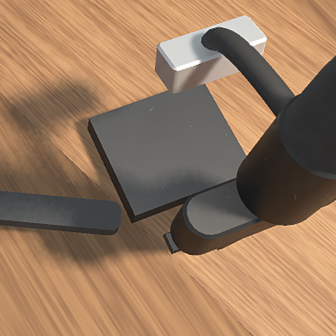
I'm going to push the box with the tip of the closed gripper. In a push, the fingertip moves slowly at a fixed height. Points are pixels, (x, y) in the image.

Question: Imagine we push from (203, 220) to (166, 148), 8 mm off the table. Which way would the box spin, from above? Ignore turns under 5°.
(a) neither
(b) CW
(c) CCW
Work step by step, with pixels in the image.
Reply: In the image, it goes mostly up.
The center of mass is at (167, 148).
The push's line passes through the center of mass.
Pushing up, through the center of mass, slides it with almost no turn.
Answer: a
